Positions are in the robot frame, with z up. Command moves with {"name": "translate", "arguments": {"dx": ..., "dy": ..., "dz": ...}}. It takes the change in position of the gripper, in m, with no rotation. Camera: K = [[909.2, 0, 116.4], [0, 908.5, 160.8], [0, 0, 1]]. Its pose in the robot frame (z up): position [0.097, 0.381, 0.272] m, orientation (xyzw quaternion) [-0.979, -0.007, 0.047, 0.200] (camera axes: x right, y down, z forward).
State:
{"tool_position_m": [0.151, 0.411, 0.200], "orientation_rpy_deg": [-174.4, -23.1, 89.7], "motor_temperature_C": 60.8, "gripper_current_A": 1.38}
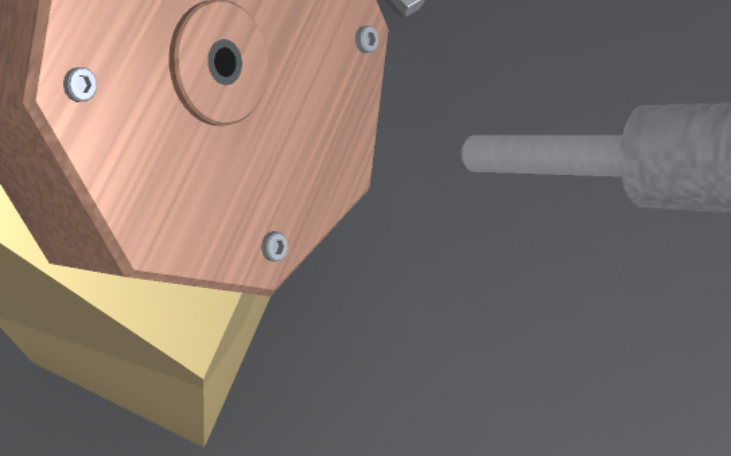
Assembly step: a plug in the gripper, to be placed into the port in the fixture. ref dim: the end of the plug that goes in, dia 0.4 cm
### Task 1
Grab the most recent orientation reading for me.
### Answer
[-174.4, -23.1, 89.7]

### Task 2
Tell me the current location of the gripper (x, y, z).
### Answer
[0.151, 0.411, 0.200]

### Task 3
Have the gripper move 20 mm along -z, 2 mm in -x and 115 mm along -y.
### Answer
{"name": "translate", "arguments": {"dx": -0.002, "dy": -0.115, "dz": -0.020}}

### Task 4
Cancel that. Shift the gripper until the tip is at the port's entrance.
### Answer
{"name": "translate", "arguments": {"dx": -0.026, "dy": 0.023, "dz": -0.020}}
